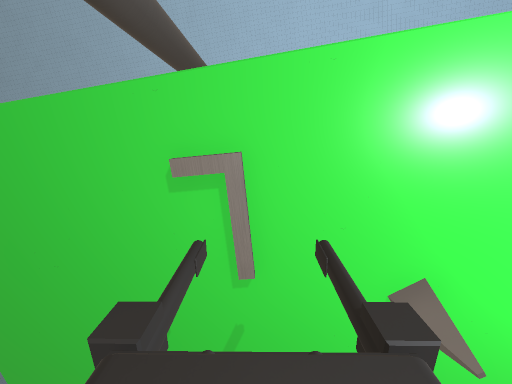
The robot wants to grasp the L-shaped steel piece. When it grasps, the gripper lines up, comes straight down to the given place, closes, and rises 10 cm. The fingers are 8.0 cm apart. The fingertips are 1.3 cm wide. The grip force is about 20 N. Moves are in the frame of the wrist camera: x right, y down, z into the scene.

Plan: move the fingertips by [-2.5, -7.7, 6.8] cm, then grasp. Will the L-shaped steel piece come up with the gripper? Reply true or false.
false

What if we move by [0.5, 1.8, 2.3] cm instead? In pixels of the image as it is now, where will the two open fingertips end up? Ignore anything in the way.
[218, 261] and [314, 261]

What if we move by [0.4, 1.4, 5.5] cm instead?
[223, 247] and [304, 247]

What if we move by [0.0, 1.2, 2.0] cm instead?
[212, 256] and [308, 255]

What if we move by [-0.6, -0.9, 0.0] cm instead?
[198, 235] and [306, 234]
